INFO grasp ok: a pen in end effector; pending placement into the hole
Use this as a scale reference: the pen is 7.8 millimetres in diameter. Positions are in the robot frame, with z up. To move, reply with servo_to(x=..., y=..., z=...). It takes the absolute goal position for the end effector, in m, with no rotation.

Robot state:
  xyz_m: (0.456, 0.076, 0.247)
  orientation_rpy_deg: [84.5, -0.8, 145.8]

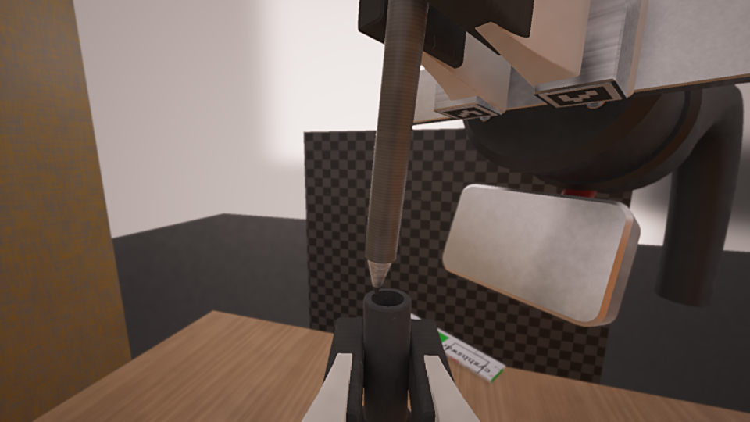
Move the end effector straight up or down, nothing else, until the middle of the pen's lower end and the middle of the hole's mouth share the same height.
servo_to(x=0.456, y=0.076, z=0.247)

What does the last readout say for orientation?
[84.5, -0.8, 145.8]
